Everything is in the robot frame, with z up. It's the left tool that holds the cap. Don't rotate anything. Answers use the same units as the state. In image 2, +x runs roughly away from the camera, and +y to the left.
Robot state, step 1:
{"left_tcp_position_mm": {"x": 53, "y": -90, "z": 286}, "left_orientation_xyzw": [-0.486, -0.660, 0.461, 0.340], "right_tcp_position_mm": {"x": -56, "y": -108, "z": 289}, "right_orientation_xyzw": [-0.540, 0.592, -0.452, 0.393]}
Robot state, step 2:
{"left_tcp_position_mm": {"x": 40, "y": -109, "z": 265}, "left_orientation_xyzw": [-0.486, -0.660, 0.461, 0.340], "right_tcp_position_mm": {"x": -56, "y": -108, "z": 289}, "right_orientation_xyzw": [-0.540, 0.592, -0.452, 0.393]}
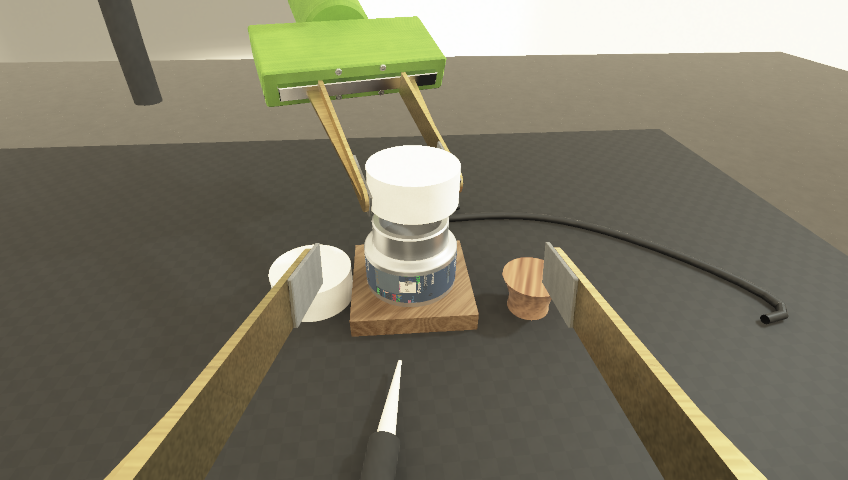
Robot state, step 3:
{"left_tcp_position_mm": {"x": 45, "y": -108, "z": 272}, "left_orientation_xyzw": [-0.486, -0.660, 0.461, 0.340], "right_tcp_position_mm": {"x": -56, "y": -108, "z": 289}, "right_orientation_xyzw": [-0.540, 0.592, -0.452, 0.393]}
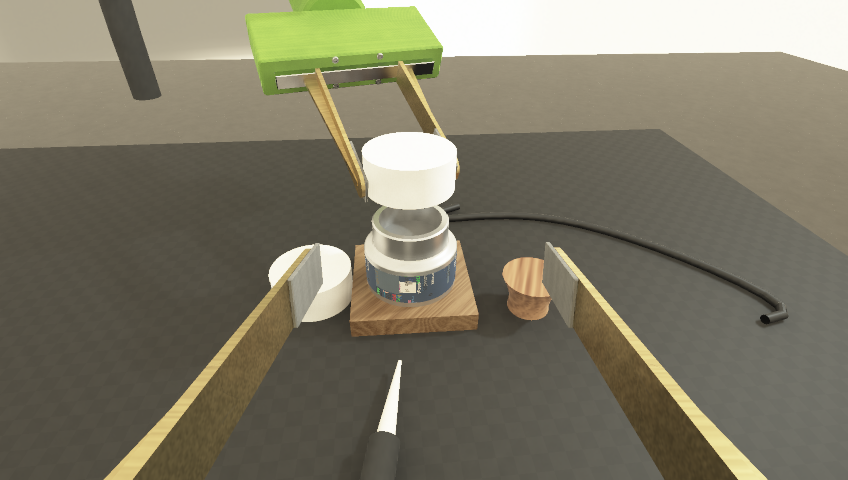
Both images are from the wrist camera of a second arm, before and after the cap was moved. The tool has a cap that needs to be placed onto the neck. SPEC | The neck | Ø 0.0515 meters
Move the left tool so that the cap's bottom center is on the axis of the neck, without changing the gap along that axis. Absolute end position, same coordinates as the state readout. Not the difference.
{"x": 45, "y": -108, "z": 272}
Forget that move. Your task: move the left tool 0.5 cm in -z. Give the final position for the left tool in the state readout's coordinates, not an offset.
{"x": 45, "y": -108, "z": 267}
